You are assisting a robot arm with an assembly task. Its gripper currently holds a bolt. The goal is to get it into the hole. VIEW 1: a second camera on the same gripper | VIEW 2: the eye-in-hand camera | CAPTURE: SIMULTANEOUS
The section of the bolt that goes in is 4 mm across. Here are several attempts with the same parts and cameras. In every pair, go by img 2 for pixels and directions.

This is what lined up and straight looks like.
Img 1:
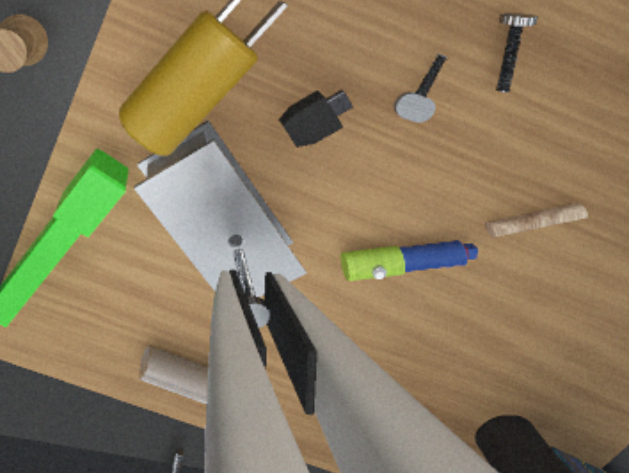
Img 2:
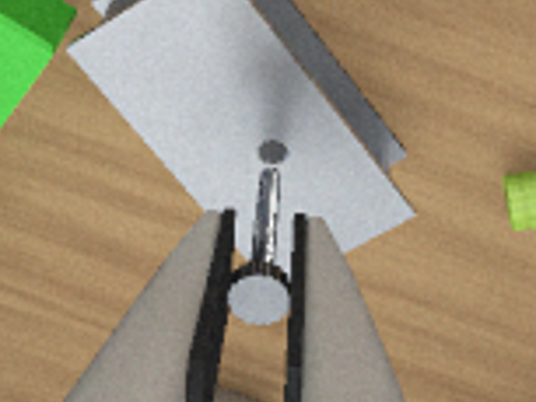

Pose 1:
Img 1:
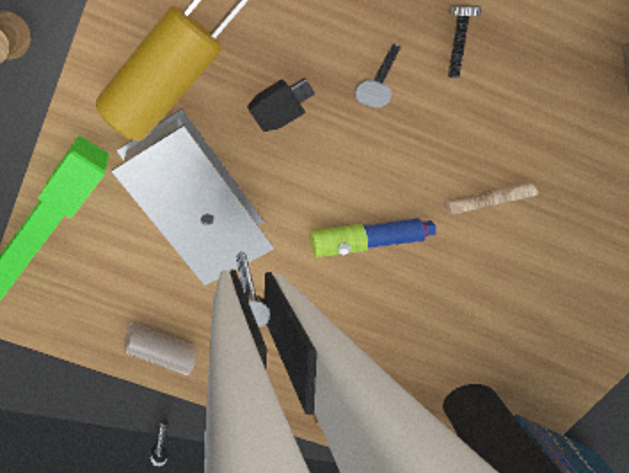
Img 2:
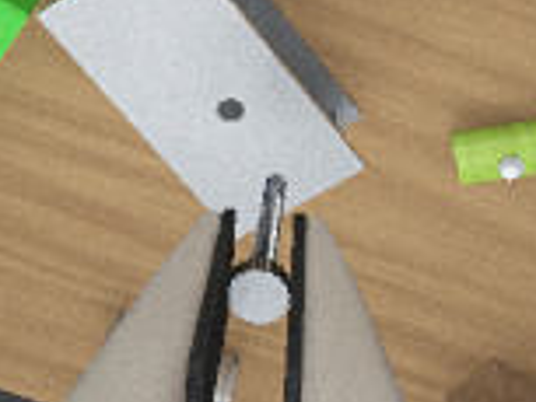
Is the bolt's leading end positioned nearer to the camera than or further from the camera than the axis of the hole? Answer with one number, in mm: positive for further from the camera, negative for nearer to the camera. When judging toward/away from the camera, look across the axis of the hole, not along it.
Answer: 0.3
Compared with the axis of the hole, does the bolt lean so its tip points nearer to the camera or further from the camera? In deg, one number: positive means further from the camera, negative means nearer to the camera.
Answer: 4

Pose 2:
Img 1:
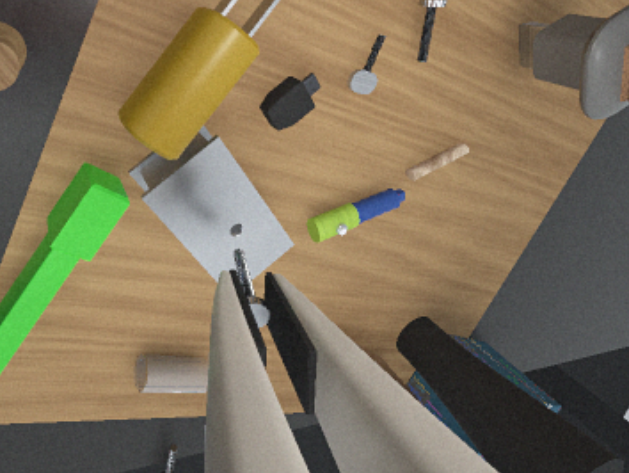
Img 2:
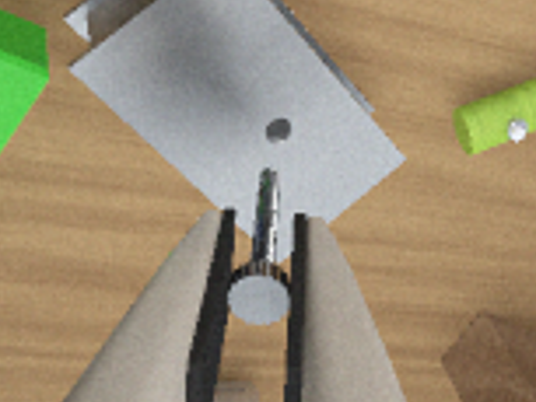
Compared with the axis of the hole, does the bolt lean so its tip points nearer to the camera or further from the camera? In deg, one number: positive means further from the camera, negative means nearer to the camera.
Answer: 7

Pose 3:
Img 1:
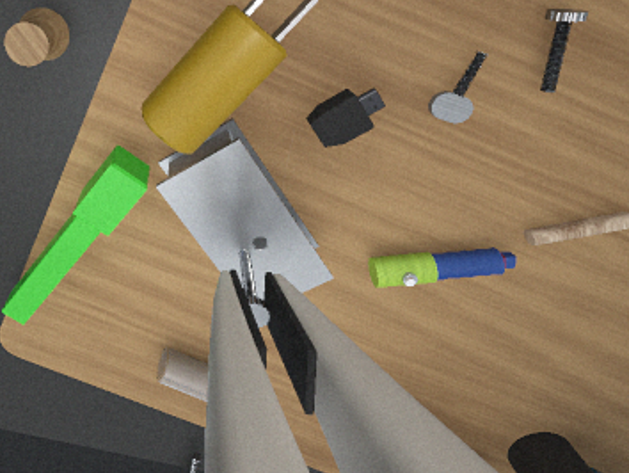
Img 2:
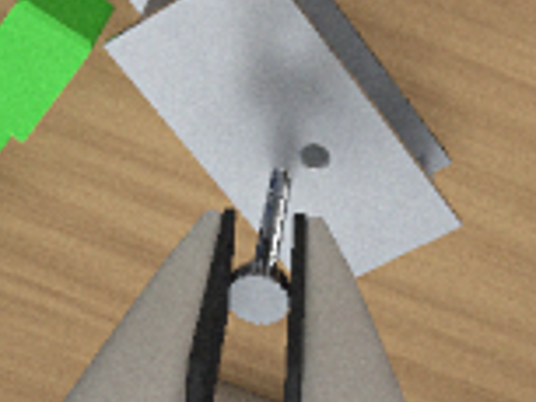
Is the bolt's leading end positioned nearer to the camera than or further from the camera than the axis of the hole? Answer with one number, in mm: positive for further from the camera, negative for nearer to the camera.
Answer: 3.0
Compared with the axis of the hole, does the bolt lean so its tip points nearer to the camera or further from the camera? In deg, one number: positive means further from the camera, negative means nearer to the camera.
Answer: 0
